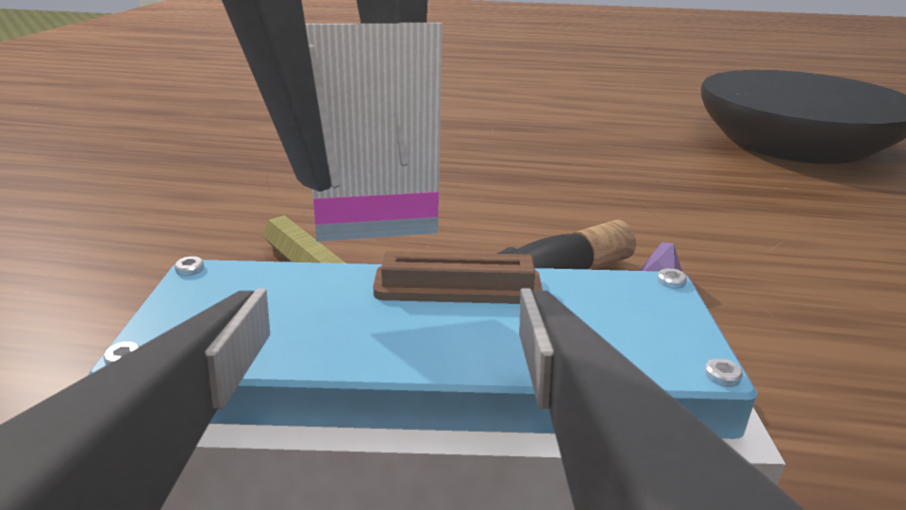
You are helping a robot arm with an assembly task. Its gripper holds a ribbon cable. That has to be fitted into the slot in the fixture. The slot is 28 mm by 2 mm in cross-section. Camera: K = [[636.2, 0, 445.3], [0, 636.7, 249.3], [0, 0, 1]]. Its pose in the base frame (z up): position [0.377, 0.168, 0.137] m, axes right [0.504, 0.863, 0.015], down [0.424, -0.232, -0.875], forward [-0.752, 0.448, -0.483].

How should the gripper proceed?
Twist the ribbon cable 13 degrees clockwise, as seen from its top. Move the ribbon cable 18 mm to the right. Then guide it straight in.
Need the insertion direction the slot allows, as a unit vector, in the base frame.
[0.00, 0.00, -1.00]
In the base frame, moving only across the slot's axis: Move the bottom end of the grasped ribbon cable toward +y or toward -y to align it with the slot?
+y
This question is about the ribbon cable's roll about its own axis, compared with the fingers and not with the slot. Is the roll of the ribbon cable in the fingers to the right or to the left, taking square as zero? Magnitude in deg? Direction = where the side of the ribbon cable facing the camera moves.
27 degrees left
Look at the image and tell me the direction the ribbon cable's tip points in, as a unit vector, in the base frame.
[0.02, -0.02, -1.00]
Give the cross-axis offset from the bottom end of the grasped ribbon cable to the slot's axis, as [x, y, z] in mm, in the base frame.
[8.2, 15.8, 0.0]
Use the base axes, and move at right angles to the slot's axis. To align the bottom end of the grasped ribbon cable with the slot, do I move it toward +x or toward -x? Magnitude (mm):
8 mm +x
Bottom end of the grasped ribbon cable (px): [378, 236]
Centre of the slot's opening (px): [458, 260]
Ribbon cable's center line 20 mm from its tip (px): [375, 149]
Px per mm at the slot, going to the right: 4.4
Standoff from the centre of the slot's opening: 6 mm
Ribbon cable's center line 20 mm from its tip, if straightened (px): [374, 150]
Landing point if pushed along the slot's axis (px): [379, 261]
